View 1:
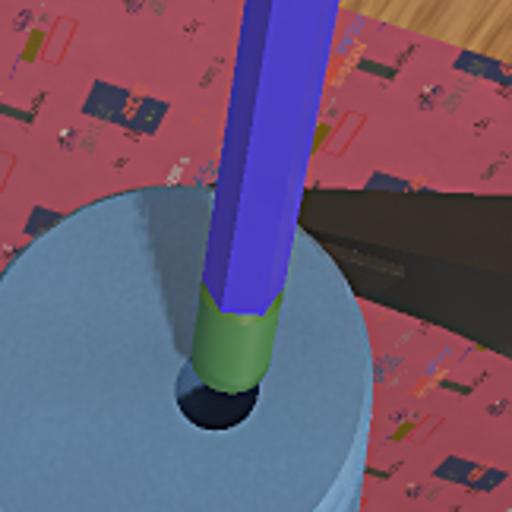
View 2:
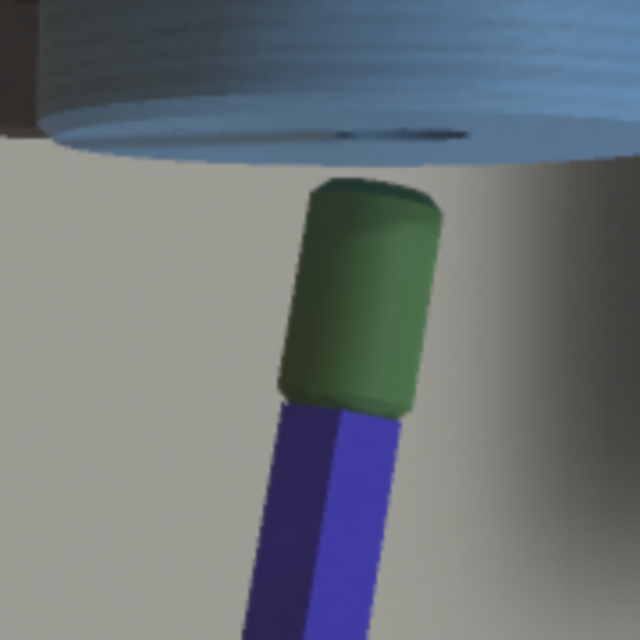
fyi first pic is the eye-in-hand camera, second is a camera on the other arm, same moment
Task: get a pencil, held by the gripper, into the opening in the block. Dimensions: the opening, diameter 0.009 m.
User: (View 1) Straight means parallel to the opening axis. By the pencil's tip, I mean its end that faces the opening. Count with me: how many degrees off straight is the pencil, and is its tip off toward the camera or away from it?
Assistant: 9.2 degrees, toward the camera.
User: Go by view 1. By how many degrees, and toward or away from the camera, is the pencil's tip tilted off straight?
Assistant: 9.2 degrees, toward the camera.
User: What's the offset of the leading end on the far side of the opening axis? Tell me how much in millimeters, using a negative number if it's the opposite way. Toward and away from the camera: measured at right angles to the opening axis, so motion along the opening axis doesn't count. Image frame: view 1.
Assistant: +1
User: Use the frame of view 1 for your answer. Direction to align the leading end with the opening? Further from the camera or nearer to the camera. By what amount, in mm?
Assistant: 1 mm nearer
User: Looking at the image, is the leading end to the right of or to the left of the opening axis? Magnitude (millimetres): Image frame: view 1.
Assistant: 1 mm right
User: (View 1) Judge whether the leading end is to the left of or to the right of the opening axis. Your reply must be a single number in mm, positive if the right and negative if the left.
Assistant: +1
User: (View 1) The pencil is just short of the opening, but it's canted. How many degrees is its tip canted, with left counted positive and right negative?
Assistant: +5.6°
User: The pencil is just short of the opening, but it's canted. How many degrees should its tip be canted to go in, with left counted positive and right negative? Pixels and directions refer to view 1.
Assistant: -5.6°
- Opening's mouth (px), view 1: [217, 388]
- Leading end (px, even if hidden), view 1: [229, 361]
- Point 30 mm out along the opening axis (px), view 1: [216, 261]
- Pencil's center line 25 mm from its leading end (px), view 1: [254, 217]
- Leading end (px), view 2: [379, 188]
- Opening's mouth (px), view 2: [401, 135]
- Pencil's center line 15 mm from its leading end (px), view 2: [339, 426]
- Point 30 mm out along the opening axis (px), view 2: [403, 618]
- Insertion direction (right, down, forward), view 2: [0.00, -0.99, 0.15]
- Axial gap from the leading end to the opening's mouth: 4 mm
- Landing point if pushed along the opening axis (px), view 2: [379, 133]
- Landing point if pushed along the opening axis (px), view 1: [229, 374]
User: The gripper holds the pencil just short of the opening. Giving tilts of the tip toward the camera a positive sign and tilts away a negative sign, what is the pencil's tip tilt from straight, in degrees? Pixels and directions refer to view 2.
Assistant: -5.2°
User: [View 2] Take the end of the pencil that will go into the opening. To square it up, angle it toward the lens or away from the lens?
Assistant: Toward the lens
